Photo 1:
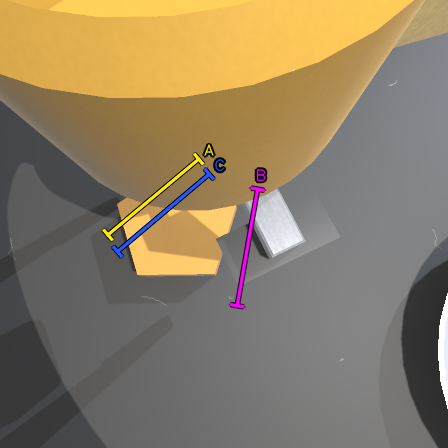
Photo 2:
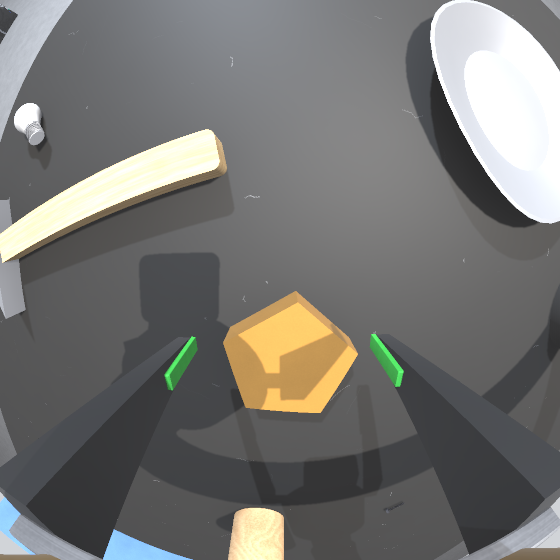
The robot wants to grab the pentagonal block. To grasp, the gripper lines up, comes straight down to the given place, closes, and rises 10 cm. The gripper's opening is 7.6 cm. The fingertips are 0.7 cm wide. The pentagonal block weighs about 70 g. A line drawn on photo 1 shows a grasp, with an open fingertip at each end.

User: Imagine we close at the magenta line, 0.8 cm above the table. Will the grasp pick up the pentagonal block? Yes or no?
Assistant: No
